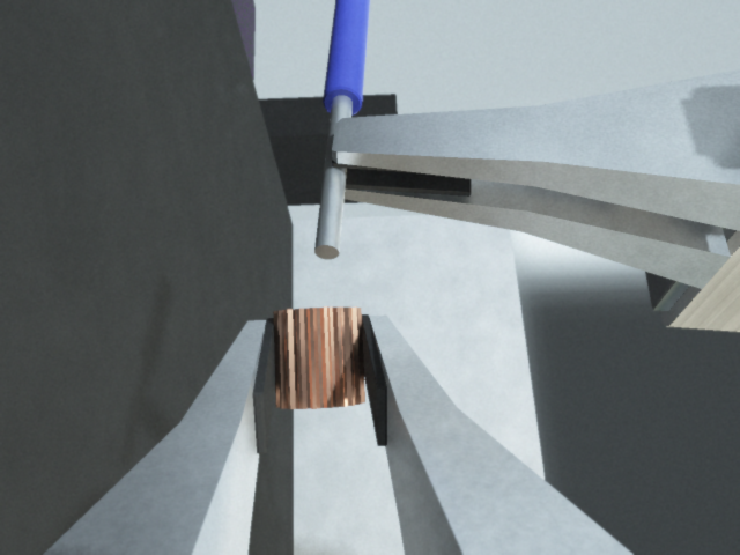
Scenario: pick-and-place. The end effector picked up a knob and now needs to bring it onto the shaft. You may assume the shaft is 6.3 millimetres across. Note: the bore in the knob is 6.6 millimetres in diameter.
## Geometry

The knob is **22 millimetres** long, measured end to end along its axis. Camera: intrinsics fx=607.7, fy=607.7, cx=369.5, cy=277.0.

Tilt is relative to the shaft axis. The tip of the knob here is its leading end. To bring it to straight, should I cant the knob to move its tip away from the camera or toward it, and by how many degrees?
Tip away from the camera, 26°
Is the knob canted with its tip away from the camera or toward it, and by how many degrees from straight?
Tip toward the camera, 26°
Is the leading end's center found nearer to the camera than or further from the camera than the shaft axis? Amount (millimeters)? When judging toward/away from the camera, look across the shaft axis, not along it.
Further, 1.7 mm
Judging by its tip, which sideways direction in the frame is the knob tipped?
Left
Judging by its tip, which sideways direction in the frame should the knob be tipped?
Right
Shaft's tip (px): (326, 252)
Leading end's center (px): (317, 310)
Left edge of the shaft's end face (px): (314, 251)
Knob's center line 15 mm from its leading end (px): (319, 373)
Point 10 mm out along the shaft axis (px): (323, 286)
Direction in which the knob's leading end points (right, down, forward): [-0.05, -0.99, 0.11]
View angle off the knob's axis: 87°
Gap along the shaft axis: 15.8 mm
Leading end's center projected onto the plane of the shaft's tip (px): (323, 256)
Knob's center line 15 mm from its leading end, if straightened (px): (311, 367)
